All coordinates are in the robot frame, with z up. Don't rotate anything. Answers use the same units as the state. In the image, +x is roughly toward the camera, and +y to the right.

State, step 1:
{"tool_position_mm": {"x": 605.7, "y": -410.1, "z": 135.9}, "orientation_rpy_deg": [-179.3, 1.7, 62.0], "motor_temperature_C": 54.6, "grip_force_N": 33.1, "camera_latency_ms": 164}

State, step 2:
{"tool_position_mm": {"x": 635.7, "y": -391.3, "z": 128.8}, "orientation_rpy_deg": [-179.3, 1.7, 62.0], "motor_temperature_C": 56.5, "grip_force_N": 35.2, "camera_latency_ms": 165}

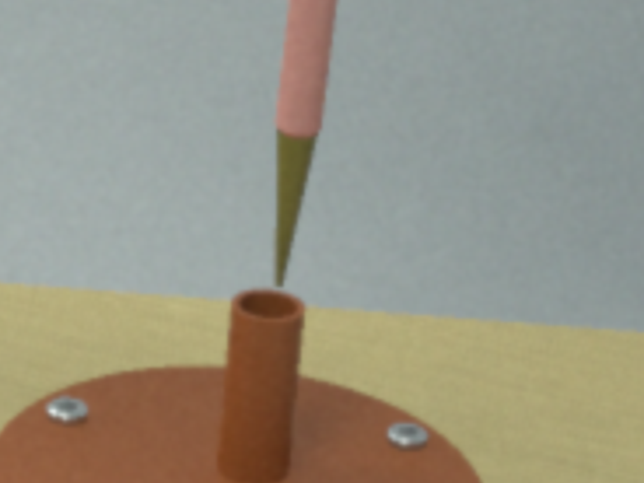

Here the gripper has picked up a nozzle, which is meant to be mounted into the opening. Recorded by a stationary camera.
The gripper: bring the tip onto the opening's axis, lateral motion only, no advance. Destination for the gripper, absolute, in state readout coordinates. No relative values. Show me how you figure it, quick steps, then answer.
Now at {"x": 635.7, "y": -391.3, "z": 128.8}
Move by {"x": 2.7, "y": -1.5, "z": 0.0}
x: 635.7 + 2.7 = 638.4
y: -391.3 - 1.5 = -392.8
z: 128.8 + 0.0 = 128.8
Final answer: {"x": 638.4, "y": -392.8, "z": 128.8}

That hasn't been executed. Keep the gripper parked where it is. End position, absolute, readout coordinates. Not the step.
{"x": 635.7, "y": -391.3, "z": 128.8}

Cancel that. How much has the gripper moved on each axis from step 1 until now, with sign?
{"x": 30.0, "y": 18.8, "z": -7.1}
